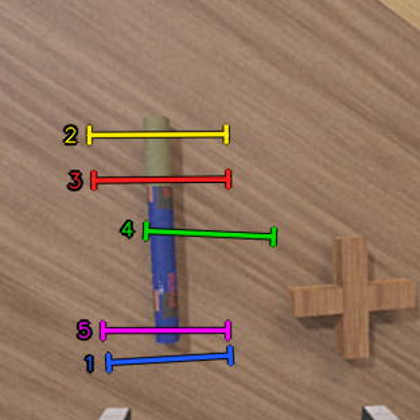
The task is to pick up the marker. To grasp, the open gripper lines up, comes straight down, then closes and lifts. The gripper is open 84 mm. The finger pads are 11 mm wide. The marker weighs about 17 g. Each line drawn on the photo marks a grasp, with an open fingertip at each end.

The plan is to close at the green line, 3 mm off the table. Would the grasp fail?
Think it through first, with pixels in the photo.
Open fingertips: [146, 230] and [273, 236]
Way in: clear.
The fingers overlap it by 13 mm from their tips.
Width at the pads: 15 mm
Once gripped, the pads press on it head-on.
Weight: about 17 g
Center of mass: [162, 235], 2 mm horizontally from the middle of where it's gripped
The pads can hold that.
Answer: No.
